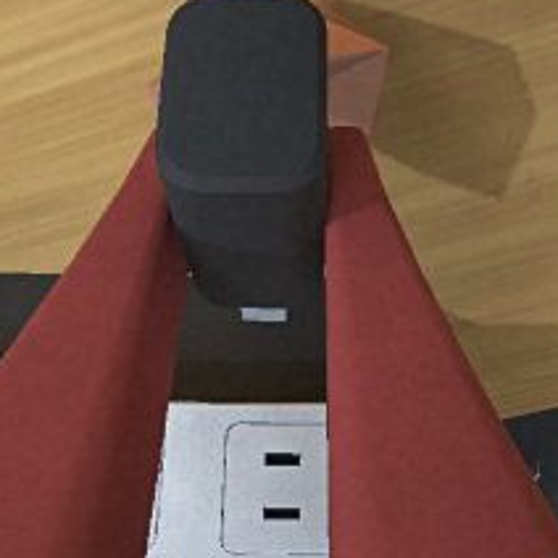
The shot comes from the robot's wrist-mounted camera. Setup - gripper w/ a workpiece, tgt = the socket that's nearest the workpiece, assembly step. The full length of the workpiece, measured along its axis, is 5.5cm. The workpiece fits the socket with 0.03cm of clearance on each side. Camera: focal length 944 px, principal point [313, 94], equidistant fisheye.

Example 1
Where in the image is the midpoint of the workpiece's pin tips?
[265, 277]
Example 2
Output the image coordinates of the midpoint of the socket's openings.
[282, 486]
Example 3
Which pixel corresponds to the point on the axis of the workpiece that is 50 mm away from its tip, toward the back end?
[245, 105]
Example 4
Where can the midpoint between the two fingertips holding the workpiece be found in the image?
[259, 170]
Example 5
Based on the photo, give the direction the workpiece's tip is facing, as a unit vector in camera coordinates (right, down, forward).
[0.00, 0.53, 0.85]
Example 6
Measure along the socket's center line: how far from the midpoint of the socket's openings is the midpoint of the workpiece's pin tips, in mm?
70.8 mm
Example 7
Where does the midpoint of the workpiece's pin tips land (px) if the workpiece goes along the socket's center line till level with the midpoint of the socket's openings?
[281, 463]
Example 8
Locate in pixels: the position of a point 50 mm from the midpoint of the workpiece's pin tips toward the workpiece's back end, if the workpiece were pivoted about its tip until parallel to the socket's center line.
[246, 22]
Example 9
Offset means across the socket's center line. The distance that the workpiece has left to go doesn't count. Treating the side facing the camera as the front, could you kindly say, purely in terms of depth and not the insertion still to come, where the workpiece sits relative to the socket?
Behind it
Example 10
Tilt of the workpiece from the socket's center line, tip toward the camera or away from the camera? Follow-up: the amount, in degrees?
Away, 14°
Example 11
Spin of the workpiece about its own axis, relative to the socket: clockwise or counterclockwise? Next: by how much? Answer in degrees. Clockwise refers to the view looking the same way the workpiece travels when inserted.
0°
